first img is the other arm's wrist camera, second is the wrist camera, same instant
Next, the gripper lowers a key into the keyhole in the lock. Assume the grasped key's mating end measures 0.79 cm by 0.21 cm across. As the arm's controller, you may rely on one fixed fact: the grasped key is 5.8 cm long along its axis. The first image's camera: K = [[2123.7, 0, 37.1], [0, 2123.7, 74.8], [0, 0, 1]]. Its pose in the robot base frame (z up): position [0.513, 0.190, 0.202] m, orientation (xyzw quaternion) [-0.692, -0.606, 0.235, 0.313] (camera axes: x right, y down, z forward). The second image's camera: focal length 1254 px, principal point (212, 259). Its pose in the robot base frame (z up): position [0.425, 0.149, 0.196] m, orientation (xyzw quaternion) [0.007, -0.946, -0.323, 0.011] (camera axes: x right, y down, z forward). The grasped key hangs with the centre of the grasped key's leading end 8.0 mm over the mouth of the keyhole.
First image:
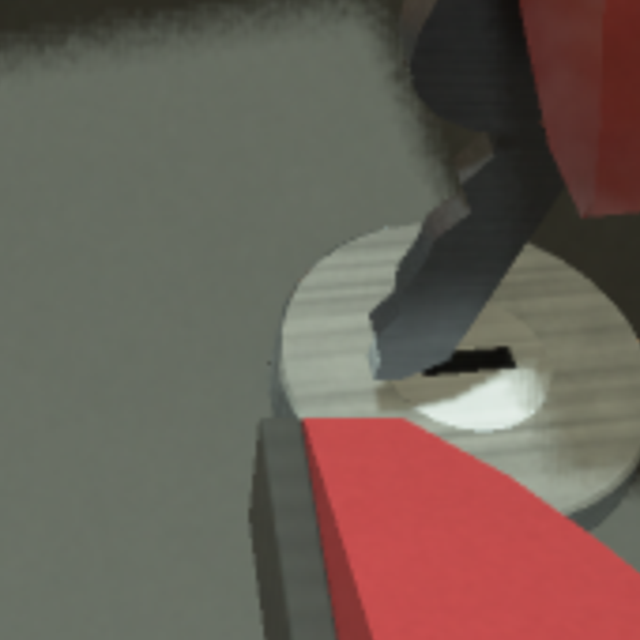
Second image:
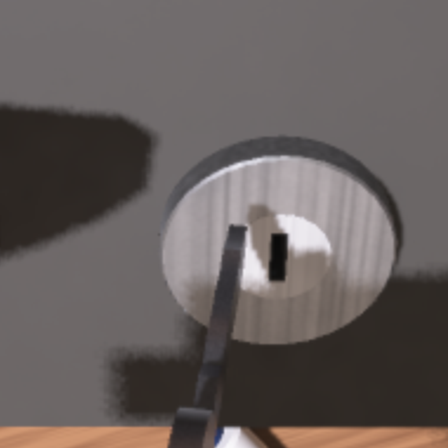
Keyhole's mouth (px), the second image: (278, 257)
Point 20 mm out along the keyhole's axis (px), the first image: (517, 195)
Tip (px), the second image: (238, 232)
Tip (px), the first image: (384, 368)
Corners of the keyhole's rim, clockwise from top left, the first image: (415, 354), (508, 346), (517, 368), (423, 377)
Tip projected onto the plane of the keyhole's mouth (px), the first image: (367, 431)
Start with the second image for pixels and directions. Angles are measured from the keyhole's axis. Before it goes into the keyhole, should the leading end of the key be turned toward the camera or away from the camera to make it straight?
away
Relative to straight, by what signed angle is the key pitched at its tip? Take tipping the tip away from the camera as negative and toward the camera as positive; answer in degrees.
+6°
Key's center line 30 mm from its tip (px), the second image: (203, 427)
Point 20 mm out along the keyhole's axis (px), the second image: (288, 360)
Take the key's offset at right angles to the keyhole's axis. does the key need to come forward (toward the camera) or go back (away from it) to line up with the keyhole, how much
back, 10.5 mm
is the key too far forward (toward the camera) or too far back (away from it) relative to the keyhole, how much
too far forward, 10.5 mm
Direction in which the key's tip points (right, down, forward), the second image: [0.14, -0.69, 0.71]
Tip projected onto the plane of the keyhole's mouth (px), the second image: (236, 194)
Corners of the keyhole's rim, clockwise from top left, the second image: (271, 232), (289, 232), (285, 281), (268, 281)
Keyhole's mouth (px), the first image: (466, 361)
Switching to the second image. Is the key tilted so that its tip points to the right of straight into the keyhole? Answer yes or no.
yes
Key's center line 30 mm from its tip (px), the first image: (529, 138)
